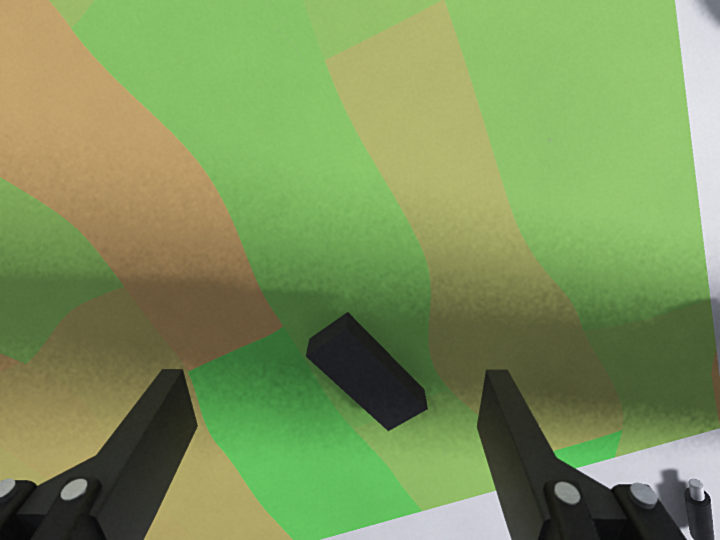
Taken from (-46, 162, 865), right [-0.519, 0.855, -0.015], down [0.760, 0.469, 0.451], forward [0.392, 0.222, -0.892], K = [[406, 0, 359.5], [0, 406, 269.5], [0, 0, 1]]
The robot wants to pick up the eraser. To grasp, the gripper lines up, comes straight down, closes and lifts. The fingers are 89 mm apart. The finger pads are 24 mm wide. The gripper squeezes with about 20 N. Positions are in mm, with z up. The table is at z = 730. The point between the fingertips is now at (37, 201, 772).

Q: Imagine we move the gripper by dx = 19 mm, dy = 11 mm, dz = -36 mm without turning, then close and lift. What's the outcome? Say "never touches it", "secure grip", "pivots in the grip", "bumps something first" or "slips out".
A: secure grip
